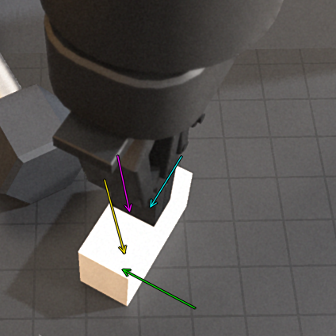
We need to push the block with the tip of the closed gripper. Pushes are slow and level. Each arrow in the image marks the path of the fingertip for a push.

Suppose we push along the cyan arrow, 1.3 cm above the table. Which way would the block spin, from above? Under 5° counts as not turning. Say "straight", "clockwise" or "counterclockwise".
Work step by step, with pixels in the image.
The push goes from [181, 156] to [150, 206].
In the image, it goes mostly down.
The center of mass is at [135, 227]. Projected to the push's height, it's at [135, 232].
The push's line passes through the center of mass.
Pushing down, through the center of mass, slides it with almost no turn.
Answer: straight
